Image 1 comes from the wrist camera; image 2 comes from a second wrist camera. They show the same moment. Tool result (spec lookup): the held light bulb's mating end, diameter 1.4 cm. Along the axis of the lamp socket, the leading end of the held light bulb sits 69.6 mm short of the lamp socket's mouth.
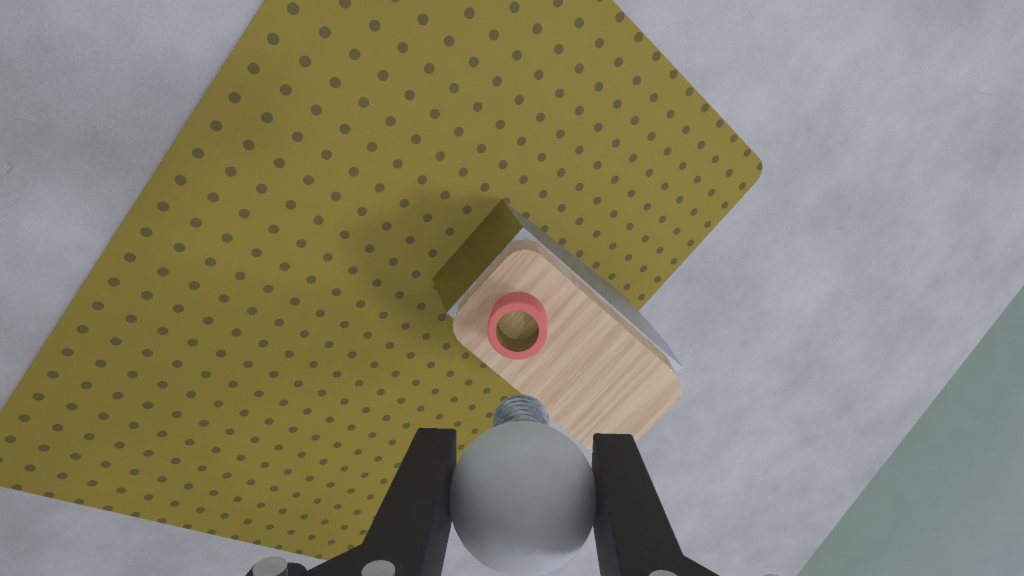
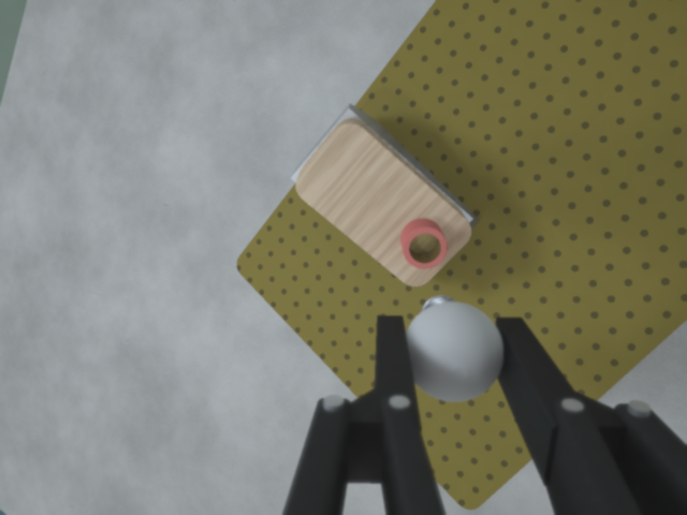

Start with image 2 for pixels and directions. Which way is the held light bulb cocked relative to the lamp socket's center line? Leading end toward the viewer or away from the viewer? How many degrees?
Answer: 5 deg away
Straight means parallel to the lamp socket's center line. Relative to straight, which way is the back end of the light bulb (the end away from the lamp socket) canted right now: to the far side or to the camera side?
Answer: Camera side
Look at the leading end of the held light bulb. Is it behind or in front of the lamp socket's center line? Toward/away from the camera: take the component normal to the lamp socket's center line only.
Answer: in front
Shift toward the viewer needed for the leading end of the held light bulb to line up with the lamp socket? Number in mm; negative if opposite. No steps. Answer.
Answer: -1
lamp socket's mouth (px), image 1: (517, 331)
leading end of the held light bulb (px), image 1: (520, 417)
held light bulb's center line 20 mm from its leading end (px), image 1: (522, 463)
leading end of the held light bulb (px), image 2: (440, 312)
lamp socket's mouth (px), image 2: (425, 248)
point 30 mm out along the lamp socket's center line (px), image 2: (433, 272)
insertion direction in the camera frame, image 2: [0.02, -0.35, 0.94]
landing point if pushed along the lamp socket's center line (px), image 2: (420, 247)
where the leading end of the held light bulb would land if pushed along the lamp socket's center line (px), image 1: (524, 332)
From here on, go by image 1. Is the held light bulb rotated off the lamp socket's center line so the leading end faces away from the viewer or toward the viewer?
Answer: toward
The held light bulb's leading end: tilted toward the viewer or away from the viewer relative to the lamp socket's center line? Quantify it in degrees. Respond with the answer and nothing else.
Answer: 4 deg toward
